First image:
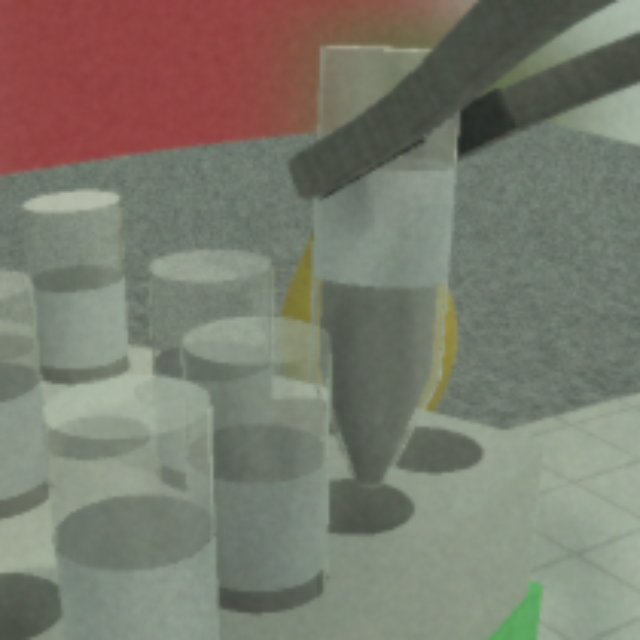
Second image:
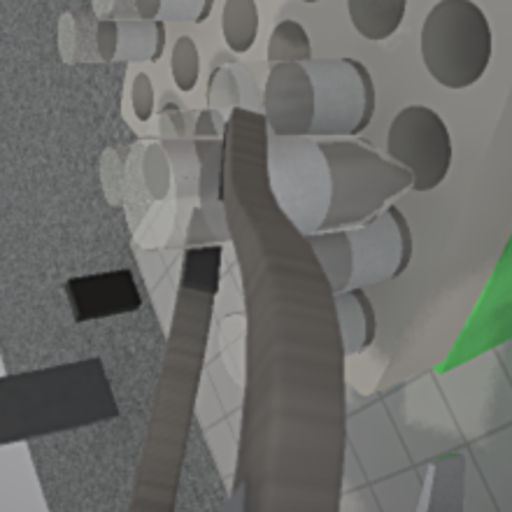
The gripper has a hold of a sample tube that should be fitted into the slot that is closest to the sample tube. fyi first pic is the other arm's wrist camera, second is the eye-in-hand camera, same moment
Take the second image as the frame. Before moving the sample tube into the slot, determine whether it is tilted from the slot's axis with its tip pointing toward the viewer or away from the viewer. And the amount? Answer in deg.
2 deg away
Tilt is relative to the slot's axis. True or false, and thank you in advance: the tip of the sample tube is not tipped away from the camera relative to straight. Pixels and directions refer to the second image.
False
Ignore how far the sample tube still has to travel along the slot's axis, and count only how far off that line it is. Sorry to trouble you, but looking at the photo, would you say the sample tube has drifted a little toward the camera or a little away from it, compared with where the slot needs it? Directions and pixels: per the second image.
toward
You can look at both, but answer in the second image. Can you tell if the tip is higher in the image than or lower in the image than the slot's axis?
Lower
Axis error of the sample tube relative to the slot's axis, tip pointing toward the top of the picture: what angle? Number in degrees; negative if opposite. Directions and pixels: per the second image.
-4
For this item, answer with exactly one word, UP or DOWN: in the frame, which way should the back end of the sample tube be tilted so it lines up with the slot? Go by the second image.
DOWN
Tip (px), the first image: (369, 482)
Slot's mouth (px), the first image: (351, 505)
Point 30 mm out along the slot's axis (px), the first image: (355, 367)
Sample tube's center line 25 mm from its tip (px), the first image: (375, 358)
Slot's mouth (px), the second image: (418, 148)
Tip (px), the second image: (407, 178)
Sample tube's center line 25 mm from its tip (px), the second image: (344, 182)
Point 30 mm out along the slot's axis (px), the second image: (345, 159)
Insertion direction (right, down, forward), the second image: [0.87, -0.06, 0.49]
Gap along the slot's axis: 9.0 mm
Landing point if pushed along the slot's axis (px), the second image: (427, 174)
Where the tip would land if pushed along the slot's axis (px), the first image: (367, 523)
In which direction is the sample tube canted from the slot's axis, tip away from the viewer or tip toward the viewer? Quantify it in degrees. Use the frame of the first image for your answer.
4 deg toward
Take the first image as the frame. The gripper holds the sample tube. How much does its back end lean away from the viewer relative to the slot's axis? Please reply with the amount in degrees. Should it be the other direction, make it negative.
4
